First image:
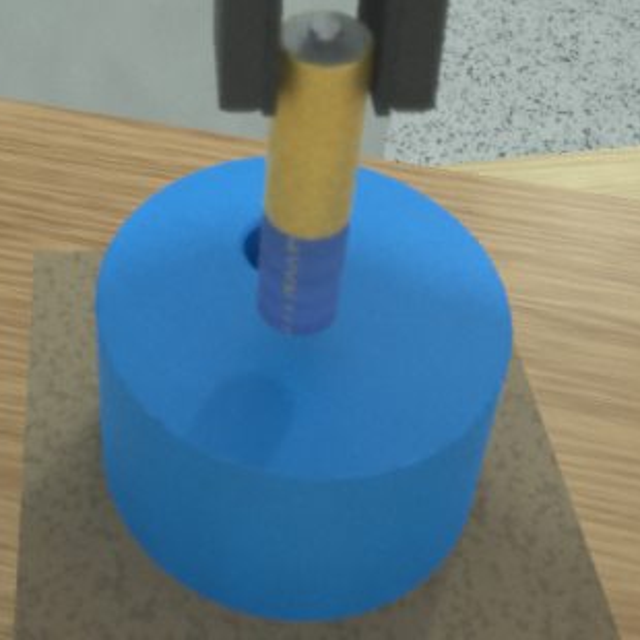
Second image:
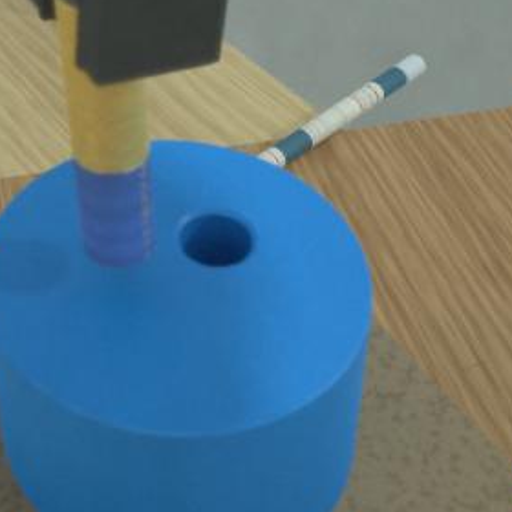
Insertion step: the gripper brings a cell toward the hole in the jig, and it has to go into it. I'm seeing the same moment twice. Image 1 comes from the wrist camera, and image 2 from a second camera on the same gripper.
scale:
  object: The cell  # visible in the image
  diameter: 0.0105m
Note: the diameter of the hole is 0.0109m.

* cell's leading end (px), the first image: (297, 305)
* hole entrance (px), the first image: (281, 245)
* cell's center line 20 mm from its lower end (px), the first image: (308, 195)
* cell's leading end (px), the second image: (118, 243)
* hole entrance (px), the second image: (215, 236)
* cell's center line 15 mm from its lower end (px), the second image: (112, 164)
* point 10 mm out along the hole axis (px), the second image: (215, 187)
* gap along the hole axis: 5.8 mm
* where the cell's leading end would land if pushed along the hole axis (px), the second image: (120, 271)
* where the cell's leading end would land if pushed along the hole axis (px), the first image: (294, 334)
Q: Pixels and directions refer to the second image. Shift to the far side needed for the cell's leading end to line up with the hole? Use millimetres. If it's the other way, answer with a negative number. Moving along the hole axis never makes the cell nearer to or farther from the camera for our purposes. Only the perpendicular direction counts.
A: +7.4
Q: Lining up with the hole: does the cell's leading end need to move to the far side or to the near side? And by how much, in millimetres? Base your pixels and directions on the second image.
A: 7.4 mm to the far side
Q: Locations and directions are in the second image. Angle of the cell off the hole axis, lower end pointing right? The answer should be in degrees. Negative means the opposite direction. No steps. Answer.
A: +1
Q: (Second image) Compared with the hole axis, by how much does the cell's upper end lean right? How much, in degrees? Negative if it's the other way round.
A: -1
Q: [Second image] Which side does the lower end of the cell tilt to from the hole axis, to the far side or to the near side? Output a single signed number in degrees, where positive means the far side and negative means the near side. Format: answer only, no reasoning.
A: +1
